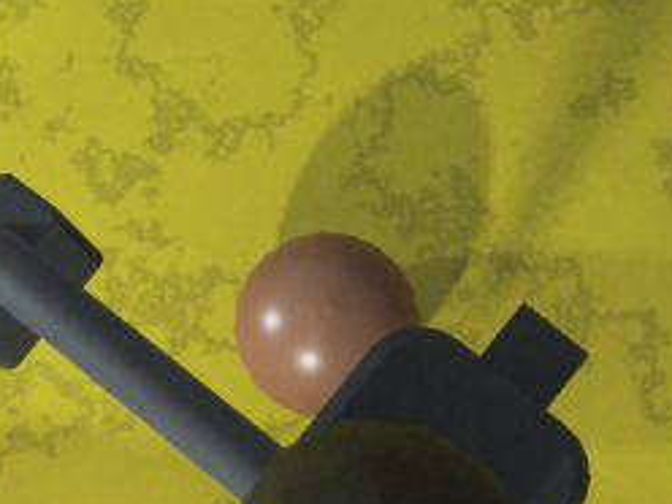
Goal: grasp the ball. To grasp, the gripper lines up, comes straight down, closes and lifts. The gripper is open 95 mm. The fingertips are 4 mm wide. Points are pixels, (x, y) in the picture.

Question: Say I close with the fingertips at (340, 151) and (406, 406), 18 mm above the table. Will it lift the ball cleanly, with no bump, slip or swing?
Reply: No
